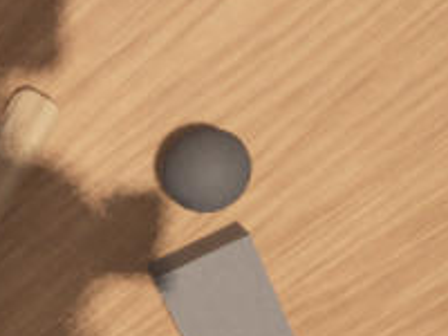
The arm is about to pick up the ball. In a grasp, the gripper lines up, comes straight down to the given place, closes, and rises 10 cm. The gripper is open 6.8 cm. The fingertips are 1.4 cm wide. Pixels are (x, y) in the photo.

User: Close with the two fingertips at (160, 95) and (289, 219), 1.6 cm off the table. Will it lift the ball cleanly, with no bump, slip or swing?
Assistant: Yes
